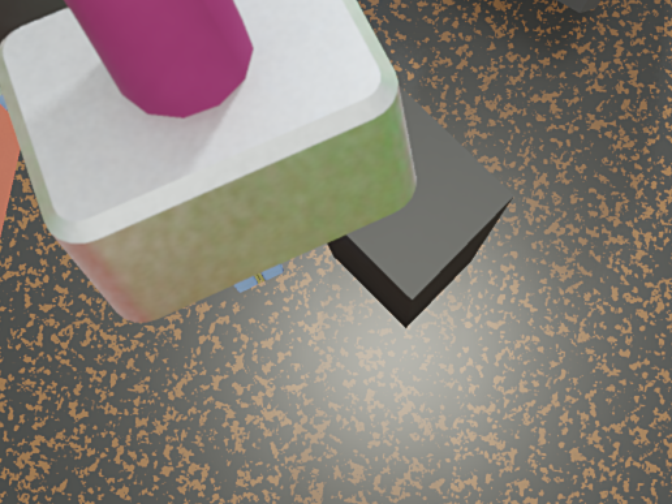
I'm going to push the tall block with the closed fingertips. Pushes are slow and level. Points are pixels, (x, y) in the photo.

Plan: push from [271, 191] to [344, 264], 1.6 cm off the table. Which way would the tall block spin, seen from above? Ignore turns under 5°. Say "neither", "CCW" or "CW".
CCW
